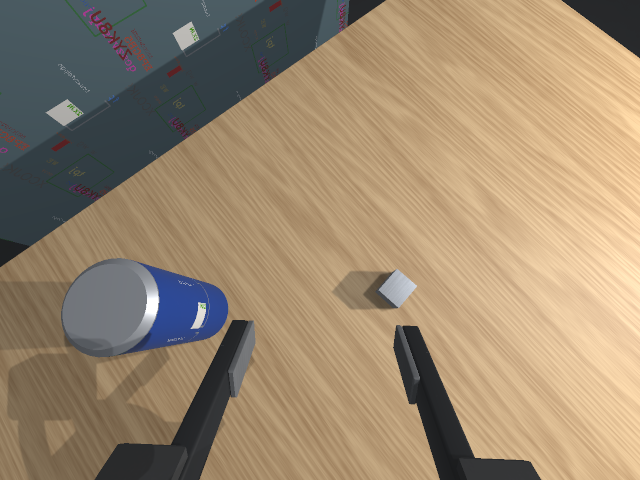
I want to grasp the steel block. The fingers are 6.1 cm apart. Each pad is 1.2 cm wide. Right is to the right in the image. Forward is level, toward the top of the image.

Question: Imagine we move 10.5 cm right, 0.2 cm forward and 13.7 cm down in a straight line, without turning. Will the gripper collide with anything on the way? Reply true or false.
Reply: false
